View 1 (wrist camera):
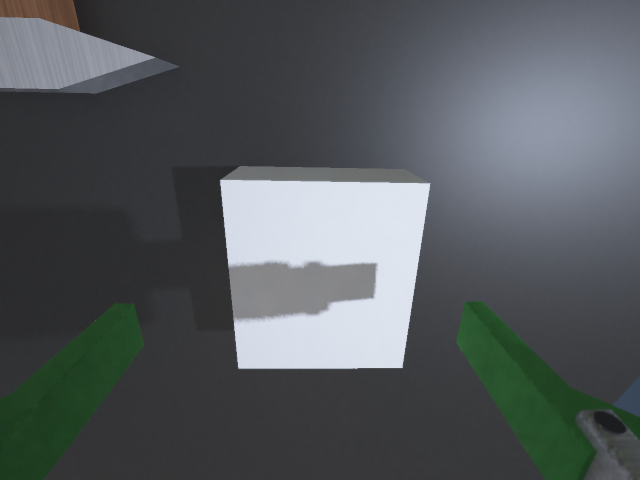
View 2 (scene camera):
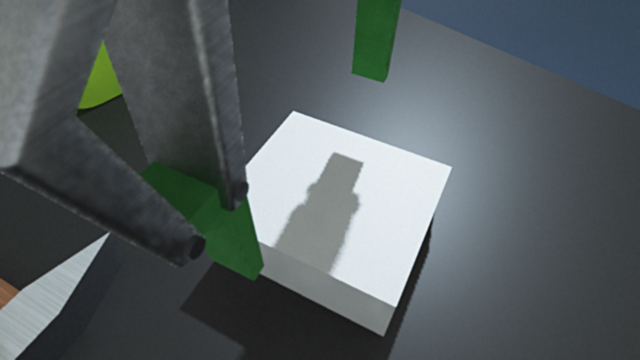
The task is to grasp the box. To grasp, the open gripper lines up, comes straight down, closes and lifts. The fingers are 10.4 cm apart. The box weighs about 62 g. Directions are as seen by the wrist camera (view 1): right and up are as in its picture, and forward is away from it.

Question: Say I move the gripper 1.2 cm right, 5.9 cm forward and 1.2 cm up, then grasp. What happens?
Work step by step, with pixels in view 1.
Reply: Open fingertips: (229, 270) and (431, 269)
Their height above the table: 0.9 cm
Way in: clear.
The fingers overlap it by 2.6 cm from their tips.
Width at the pads: 7.8 cm
Once gripped, the pads press on it head-on.
Weight: about 62 g
Center of mass: (322, 268), 0.5 cm horizontally from the middle of where it's gripped
The pads can hold that.
Answer: It's held firmly, and lifts cleanly.
